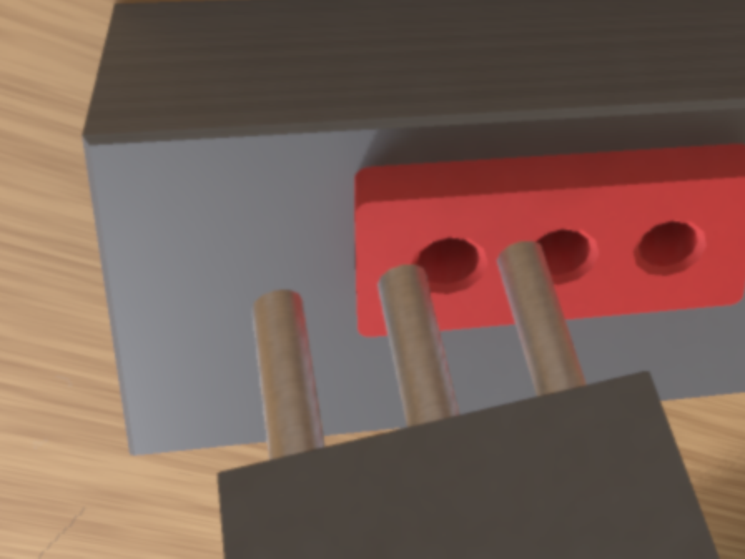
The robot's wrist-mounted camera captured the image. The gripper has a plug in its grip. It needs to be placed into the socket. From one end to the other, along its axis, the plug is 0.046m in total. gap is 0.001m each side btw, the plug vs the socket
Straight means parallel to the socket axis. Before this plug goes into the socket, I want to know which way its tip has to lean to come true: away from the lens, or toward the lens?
Away from the lens

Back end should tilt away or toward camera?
toward

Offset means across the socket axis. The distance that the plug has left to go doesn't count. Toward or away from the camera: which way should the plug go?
Away from the camera

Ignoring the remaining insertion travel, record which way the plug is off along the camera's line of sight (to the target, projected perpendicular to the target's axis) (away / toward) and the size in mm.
Toward, 7 mm

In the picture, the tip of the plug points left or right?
left

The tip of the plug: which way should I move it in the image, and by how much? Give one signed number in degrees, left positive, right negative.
-6°

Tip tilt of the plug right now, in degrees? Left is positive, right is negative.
+6°

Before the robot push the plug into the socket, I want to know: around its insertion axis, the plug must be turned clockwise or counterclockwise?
Clockwise

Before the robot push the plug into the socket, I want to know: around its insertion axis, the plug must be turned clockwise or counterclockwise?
Clockwise

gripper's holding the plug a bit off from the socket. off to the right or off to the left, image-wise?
to the left
